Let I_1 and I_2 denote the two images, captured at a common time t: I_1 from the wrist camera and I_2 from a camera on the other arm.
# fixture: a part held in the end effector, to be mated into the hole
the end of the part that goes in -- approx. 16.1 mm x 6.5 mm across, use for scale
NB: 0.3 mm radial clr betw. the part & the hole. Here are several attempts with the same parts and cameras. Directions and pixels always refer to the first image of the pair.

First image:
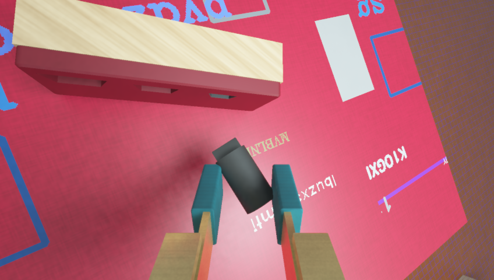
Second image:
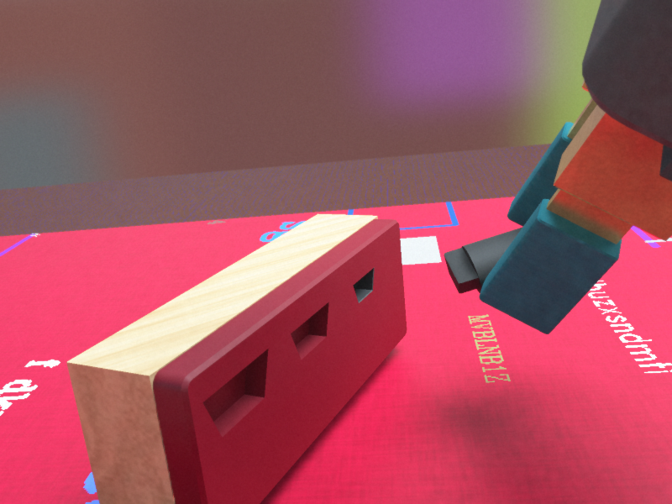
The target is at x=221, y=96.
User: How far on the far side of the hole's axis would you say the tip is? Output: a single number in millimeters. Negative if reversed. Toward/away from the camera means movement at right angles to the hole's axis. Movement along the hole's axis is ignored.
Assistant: -5.5
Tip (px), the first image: x=224, y=144
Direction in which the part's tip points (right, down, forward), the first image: [-0.54, -0.84, 0.08]

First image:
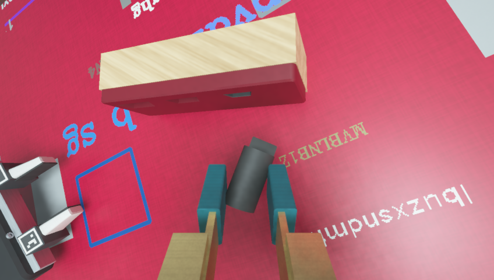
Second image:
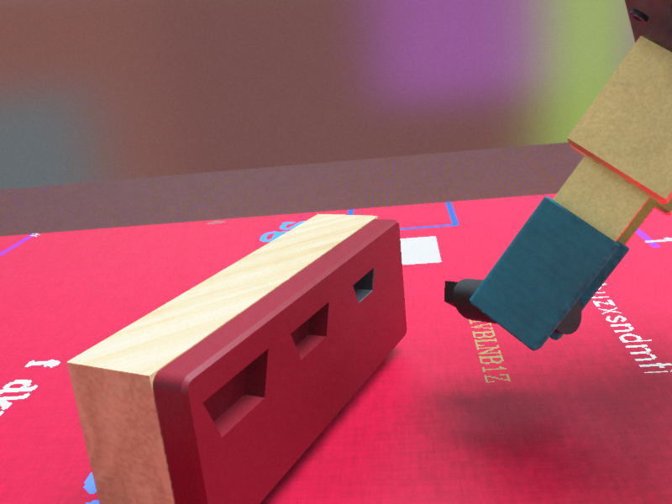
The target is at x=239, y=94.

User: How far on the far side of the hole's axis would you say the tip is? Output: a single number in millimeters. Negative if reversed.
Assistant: 2.2

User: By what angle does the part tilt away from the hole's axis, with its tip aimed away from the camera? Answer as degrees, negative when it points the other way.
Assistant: -1
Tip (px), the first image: x=263, y=141
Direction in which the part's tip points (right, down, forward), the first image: [0.36, -0.93, 0.08]

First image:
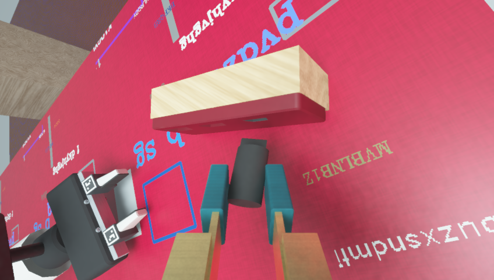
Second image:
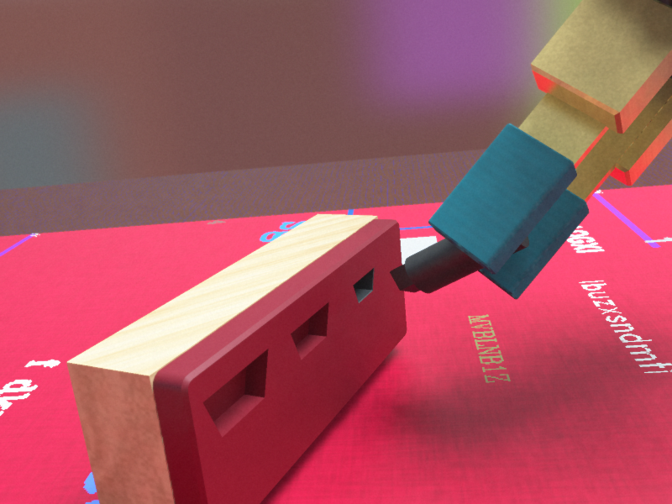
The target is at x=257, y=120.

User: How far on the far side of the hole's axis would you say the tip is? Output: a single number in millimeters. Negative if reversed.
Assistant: -1.8

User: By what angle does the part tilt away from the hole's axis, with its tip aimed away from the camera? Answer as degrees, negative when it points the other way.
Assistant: 27
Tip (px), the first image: x=254, y=141
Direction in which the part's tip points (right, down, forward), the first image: [0.17, -0.83, 0.53]
